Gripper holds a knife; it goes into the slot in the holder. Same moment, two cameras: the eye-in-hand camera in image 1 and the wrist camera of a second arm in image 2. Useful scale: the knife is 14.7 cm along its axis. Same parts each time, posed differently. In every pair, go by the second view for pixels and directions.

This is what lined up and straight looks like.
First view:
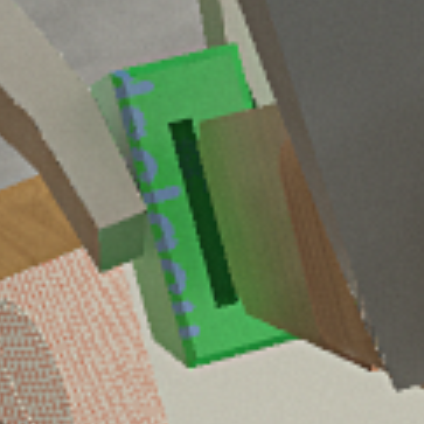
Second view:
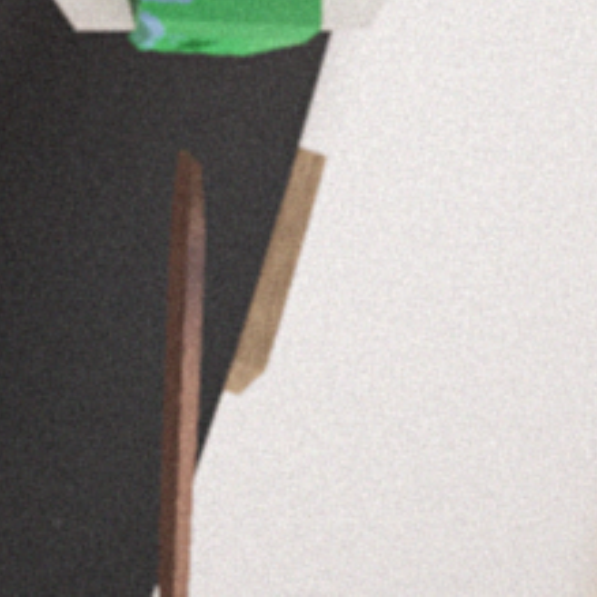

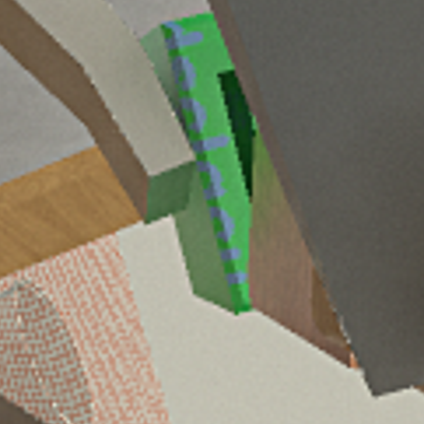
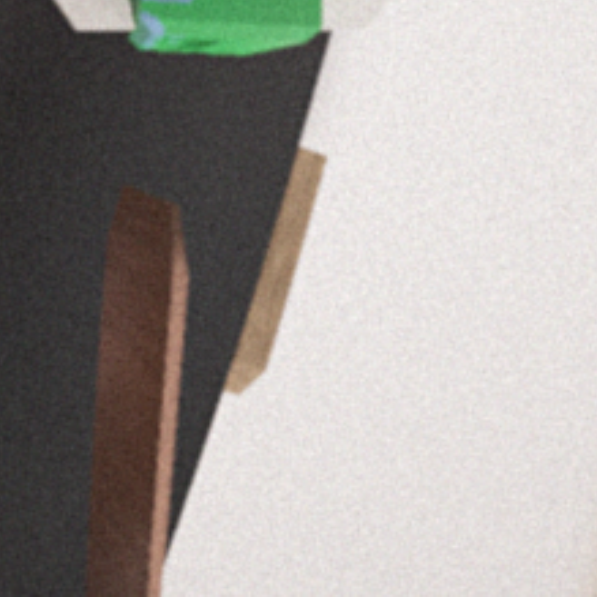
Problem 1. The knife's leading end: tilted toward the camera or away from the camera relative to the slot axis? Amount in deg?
0°
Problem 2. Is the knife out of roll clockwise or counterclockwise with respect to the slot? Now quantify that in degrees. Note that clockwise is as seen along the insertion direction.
clockwise, 18°
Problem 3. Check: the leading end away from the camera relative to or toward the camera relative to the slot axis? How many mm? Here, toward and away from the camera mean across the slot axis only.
away, 4.7 mm
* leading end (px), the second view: [148, 194]
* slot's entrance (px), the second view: [194, 45]
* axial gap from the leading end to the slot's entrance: 19.0 mm

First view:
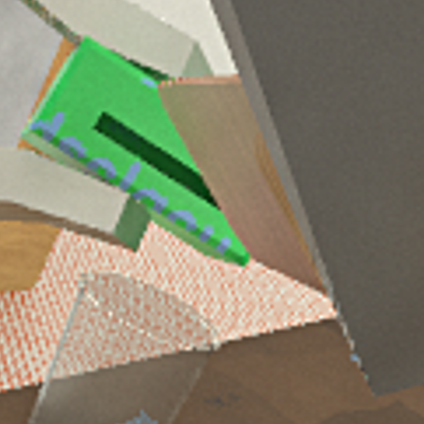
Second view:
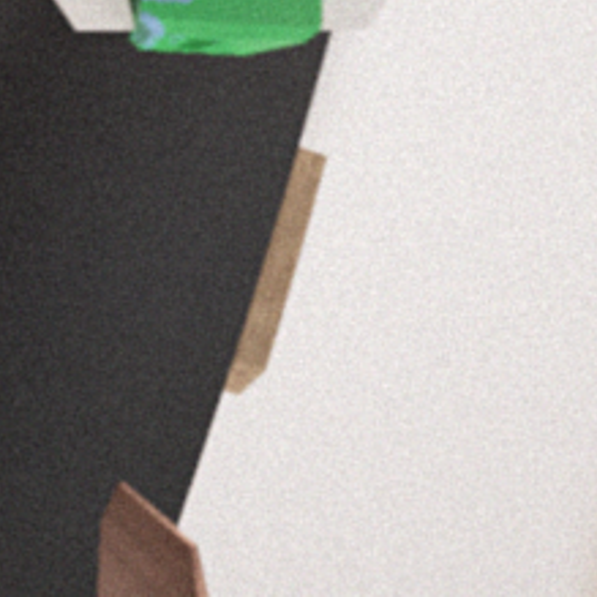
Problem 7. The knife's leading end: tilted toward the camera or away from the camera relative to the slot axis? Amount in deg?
toward, 2°
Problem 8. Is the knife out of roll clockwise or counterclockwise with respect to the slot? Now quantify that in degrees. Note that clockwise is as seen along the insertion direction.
clockwise, 28°
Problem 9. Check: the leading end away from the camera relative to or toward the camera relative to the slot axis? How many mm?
toward, 2.1 mm
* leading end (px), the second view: [155, 513]
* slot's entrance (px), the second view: [194, 45]
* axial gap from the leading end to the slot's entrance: 60.4 mm

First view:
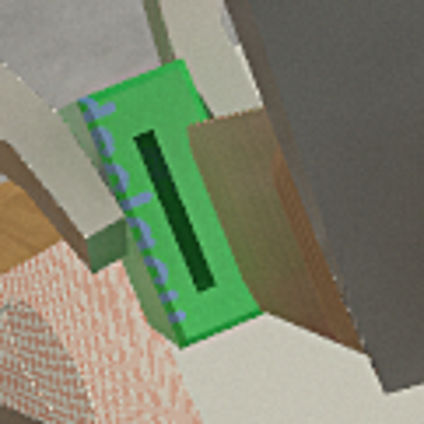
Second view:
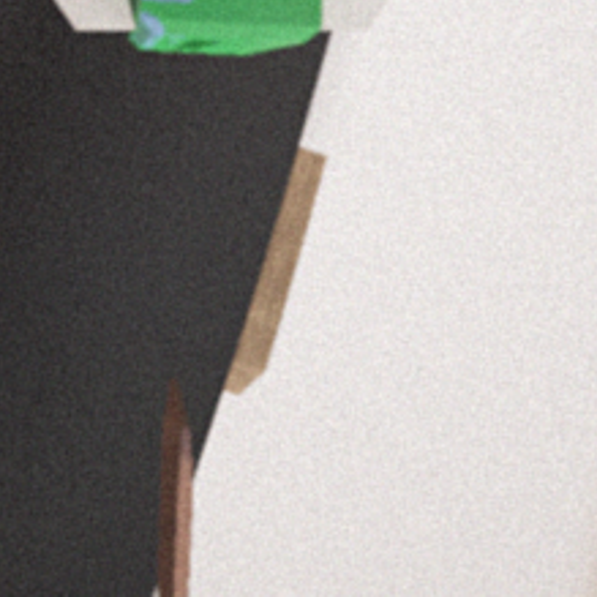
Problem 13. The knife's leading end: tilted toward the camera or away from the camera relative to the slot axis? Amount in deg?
0°
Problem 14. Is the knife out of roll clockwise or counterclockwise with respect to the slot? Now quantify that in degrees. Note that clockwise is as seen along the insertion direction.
0°
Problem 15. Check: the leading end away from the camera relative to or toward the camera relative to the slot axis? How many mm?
toward, 0.5 mm
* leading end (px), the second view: [179, 401]
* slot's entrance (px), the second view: [194, 45]
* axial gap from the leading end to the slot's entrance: 44.7 mm

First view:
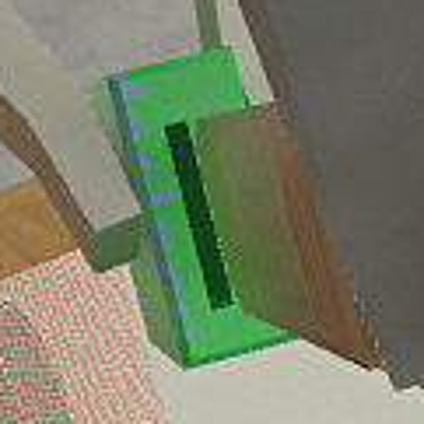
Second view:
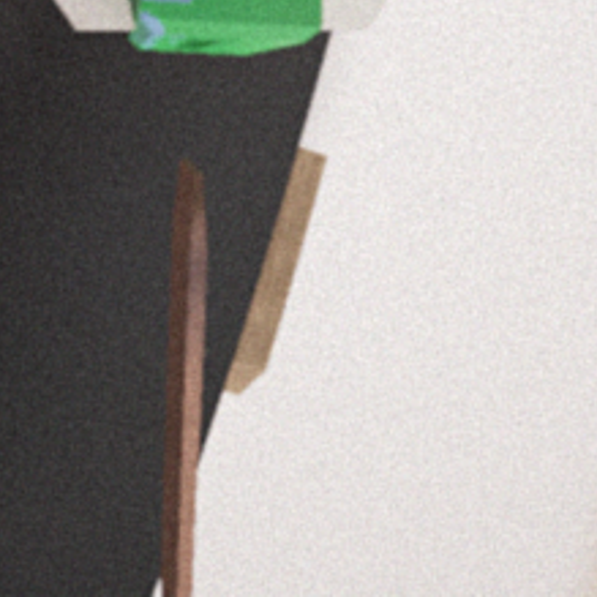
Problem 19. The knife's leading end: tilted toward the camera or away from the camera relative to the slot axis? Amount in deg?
0°
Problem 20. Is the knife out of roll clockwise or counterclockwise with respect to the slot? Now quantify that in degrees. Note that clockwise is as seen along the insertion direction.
0°
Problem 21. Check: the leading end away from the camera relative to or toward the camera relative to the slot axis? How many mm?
toward, 0.6 mm
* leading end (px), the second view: [190, 165]
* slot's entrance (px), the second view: [194, 45]
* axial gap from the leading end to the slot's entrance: 14.5 mm
